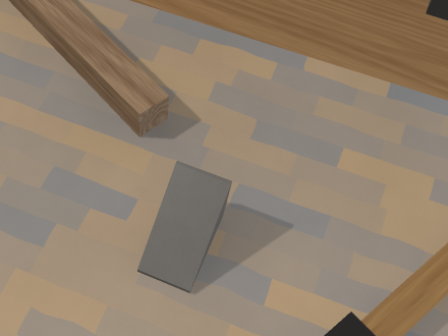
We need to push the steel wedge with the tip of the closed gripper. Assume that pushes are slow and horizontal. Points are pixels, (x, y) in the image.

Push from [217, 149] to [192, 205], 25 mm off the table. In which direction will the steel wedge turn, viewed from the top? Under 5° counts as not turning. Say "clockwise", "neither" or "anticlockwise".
neither

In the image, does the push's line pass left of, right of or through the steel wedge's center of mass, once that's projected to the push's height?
Through it

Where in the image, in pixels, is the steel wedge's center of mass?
[187, 221]

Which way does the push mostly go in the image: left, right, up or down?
down
